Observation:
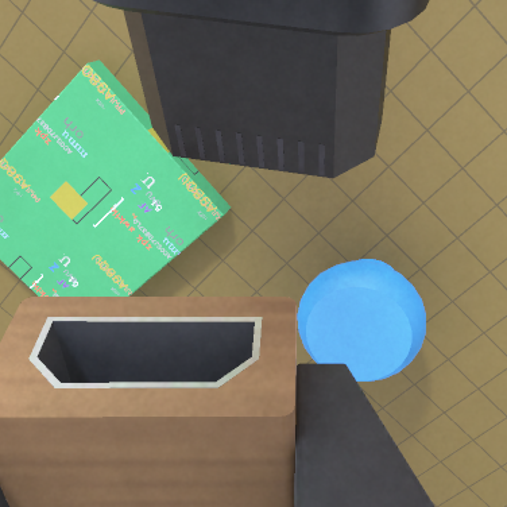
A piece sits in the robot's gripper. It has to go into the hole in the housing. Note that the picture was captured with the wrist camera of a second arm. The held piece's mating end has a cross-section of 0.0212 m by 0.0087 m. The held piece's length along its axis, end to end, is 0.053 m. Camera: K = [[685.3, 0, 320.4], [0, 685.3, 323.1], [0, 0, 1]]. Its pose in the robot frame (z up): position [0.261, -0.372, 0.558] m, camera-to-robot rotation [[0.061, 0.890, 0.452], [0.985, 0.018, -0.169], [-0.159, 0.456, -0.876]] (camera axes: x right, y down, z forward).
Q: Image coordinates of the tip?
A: (263, 137)
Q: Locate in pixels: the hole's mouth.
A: (146, 350)
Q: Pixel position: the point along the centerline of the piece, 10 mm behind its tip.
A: (256, 40)
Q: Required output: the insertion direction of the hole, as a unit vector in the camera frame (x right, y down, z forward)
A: [-0.02, 0.77, 0.64]
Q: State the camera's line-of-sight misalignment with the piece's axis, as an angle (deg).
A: 50°
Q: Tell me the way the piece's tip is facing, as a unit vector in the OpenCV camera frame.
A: [-0.01, 0.56, 0.83]
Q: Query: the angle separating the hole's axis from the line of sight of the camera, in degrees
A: 49°
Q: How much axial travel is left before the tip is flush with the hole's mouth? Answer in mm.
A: 20 mm
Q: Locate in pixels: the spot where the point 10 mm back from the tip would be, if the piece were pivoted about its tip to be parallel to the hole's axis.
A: (259, 25)
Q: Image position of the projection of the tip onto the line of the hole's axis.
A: (112, 173)
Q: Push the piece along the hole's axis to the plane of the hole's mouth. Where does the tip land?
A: (270, 306)
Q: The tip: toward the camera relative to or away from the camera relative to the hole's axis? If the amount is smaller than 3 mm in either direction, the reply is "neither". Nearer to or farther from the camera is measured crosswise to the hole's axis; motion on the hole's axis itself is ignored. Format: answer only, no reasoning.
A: Away
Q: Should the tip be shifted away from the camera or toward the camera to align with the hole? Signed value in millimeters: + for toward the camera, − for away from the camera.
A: 5
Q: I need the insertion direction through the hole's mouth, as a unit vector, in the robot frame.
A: [0.97, -0.11, -0.21]
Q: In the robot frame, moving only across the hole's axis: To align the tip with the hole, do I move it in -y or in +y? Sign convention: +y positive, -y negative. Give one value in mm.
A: -11
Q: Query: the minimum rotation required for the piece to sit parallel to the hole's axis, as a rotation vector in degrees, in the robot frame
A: [-1, -16, 2]
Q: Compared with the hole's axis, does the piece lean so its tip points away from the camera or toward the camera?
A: Away
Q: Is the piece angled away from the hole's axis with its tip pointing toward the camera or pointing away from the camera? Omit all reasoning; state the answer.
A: Away
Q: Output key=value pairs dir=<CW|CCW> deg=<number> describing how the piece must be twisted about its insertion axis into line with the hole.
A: dir=CCW deg=12
